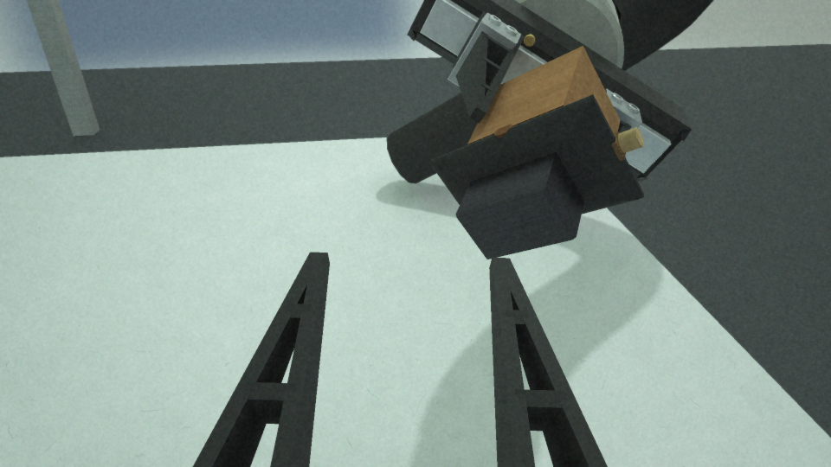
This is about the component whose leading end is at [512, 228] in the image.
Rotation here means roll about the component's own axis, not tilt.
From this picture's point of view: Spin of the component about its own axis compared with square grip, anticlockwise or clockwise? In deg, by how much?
29.1 deg clockwise
